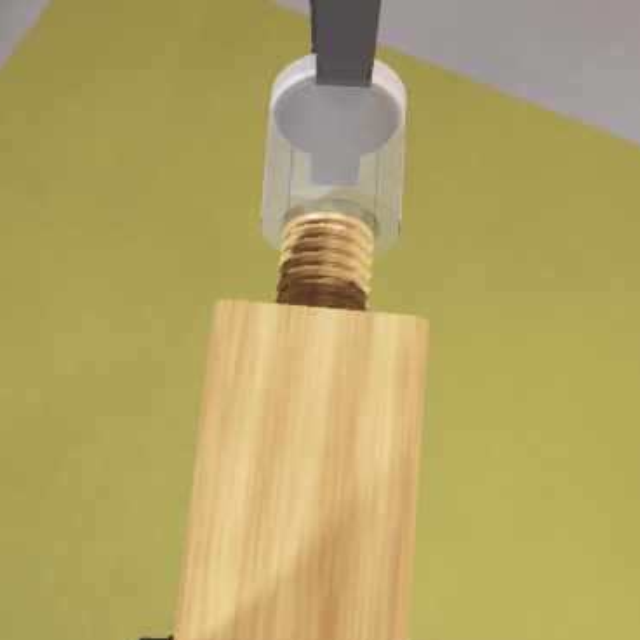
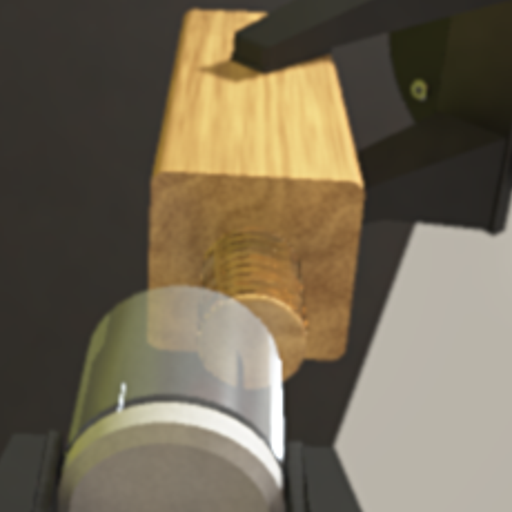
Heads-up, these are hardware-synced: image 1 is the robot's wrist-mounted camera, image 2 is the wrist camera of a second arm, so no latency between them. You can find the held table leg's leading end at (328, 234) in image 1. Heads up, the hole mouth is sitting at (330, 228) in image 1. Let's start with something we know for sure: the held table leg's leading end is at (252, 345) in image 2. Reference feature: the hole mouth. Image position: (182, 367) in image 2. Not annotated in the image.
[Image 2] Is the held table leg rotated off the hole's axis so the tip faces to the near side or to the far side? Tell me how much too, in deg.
2° to the near side
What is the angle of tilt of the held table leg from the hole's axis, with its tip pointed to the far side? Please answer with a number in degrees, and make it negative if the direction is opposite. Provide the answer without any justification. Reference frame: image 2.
-2
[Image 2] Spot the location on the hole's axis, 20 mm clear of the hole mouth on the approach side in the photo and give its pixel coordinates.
(189, 290)
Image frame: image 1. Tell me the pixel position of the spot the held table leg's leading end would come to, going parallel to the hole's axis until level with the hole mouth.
(330, 199)
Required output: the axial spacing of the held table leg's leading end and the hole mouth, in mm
7.0
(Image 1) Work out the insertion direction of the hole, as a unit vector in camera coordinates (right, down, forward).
[0.07, -0.96, 0.27]
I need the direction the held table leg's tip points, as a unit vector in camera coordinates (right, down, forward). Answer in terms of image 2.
[-0.07, 0.46, -0.88]
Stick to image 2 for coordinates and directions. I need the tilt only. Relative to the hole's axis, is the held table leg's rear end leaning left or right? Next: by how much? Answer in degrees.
0°
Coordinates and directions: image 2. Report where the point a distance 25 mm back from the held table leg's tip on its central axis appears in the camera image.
(251, 260)
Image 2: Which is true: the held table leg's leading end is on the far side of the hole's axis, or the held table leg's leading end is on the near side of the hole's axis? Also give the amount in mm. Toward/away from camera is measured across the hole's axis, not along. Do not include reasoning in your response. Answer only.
0.6 mm to the far side
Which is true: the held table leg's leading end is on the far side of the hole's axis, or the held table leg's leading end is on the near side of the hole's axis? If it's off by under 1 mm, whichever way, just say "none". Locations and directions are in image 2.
none
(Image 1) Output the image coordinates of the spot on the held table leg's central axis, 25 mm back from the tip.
(315, 368)
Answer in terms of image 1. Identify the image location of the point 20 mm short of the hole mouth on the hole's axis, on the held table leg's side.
(324, 327)
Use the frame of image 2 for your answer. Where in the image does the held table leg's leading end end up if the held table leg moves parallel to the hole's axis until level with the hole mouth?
(252, 374)
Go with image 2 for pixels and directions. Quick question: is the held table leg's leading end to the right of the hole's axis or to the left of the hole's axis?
Right
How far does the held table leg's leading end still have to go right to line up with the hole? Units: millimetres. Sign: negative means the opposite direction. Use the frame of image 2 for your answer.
-9.4
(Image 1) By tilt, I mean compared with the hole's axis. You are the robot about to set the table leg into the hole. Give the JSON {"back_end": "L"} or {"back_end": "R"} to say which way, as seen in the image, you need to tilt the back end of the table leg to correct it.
{"back_end": "R"}
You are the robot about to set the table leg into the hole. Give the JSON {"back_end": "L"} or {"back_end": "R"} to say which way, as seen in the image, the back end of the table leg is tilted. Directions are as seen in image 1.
{"back_end": "L"}
